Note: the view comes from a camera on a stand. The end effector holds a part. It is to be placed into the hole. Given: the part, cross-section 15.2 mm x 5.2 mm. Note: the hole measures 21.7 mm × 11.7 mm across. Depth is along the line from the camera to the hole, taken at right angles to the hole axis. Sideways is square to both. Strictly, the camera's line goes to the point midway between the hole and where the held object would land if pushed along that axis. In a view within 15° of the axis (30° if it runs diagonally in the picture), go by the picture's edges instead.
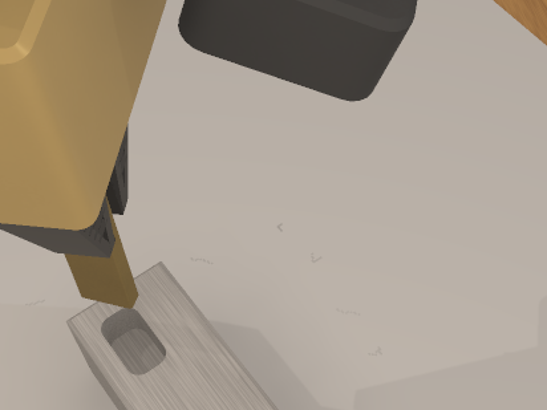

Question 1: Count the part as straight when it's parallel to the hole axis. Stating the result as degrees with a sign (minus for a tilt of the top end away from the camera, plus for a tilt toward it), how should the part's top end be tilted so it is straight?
+3°
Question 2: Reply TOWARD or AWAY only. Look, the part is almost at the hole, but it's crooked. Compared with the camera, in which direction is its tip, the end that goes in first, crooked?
TOWARD
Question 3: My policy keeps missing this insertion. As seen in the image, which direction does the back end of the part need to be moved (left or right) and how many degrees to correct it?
Left, 2 degrees
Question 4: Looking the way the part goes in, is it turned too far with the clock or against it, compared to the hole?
Against it
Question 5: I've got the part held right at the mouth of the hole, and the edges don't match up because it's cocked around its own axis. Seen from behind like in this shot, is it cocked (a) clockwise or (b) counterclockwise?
b
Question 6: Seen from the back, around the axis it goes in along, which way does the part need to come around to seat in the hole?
Clockwise
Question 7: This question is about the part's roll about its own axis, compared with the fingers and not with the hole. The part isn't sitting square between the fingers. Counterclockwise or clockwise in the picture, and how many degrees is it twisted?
Clockwise, 8°
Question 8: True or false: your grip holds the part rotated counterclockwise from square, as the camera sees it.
False
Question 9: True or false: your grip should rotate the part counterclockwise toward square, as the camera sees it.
True
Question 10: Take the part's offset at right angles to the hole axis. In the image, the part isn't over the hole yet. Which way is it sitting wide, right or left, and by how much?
Left, 1.0 mm
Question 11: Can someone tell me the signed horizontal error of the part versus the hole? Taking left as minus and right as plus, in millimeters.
-1.0 mm
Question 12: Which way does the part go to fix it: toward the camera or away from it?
Toward the camera, 6.5 mm.
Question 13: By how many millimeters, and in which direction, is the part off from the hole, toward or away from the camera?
6.5 mm away from the camera
